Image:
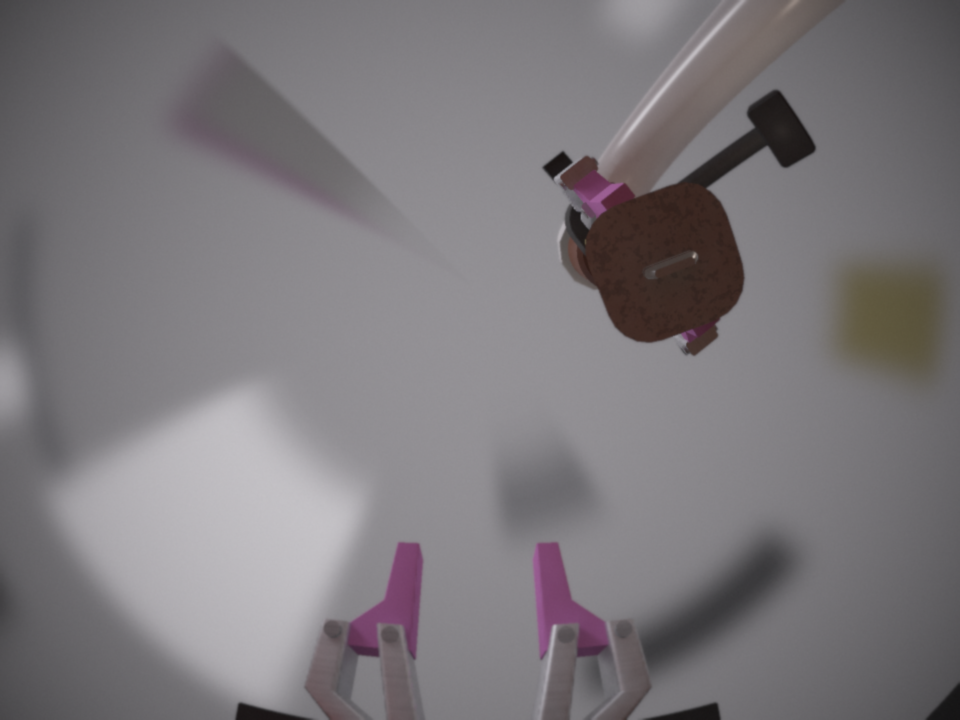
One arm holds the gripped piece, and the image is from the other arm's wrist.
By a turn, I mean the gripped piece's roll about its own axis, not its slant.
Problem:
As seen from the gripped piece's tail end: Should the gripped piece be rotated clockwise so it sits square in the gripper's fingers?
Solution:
yes

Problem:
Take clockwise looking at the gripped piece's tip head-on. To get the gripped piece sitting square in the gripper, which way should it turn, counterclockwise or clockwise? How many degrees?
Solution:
16° counterclockwise

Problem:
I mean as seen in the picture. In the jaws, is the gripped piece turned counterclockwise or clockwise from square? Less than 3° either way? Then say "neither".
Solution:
clockwise

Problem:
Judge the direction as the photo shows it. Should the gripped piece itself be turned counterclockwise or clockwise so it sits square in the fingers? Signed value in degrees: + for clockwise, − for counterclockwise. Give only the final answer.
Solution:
-16
